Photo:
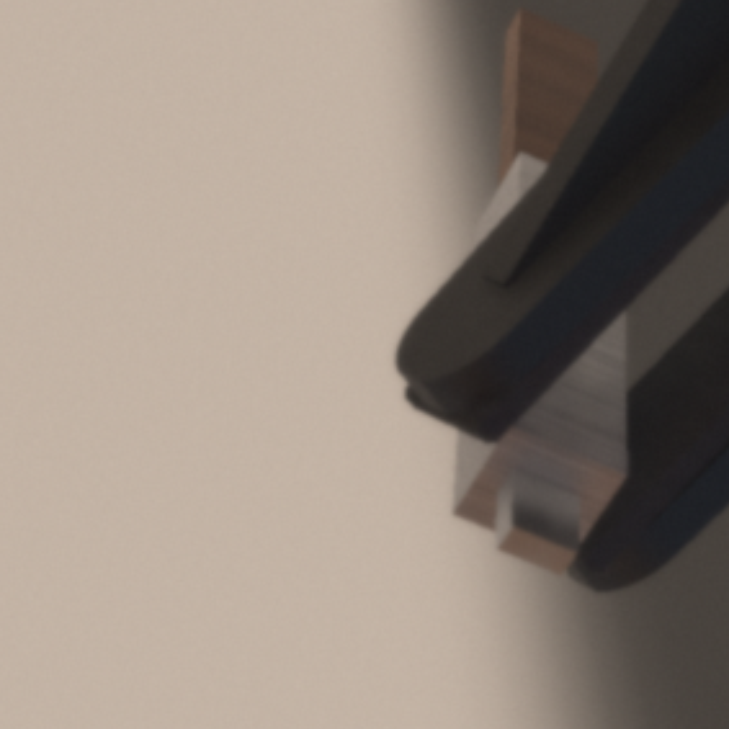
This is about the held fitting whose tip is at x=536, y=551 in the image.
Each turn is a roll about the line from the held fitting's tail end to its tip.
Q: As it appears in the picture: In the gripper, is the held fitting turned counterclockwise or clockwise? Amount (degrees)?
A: counterclockwise, 29.1°
